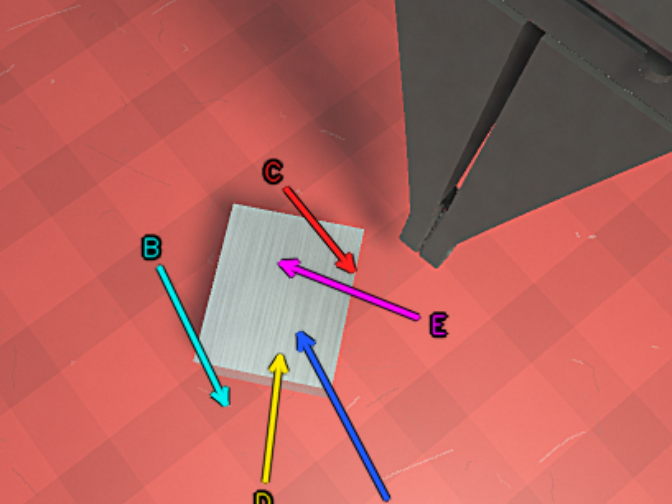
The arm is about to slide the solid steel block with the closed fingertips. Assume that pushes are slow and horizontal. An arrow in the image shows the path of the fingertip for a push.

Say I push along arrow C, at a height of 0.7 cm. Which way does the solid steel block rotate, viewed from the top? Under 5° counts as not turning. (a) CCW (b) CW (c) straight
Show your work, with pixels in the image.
The push goes from [286, 189] to [352, 269].
In the image, it goes mostly down.
The center of mass is at [283, 306]. Projected to the push's height, it's at [284, 312].
The push's line passes right of the center of mass.
Pushing down, right of the center of mass, turns it clockwise.
Answer: b
